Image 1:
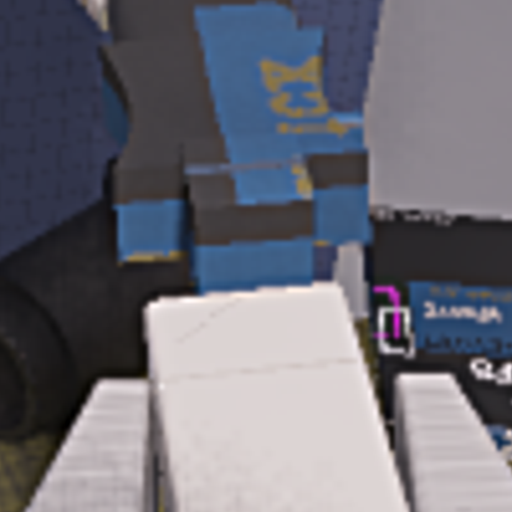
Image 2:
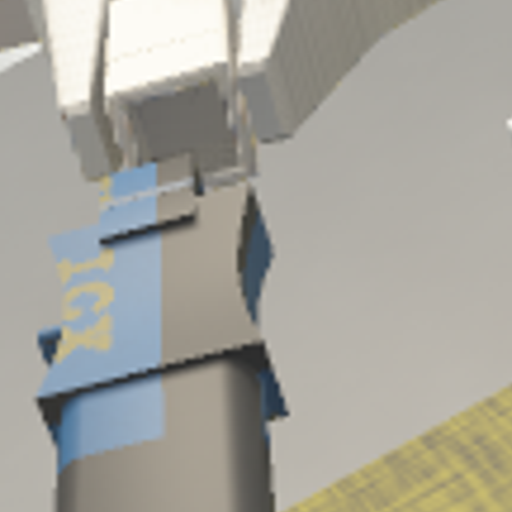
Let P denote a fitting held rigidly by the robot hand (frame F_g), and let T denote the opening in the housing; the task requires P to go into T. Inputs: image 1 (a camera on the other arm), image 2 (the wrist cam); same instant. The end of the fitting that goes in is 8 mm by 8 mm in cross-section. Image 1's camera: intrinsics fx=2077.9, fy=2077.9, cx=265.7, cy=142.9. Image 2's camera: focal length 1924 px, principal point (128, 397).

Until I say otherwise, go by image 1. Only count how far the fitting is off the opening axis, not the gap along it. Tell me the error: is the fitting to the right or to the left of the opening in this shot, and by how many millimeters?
To the right, 2.1 millimeters
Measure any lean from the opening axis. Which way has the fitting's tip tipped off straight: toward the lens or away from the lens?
Toward the lens, by 5.0°.
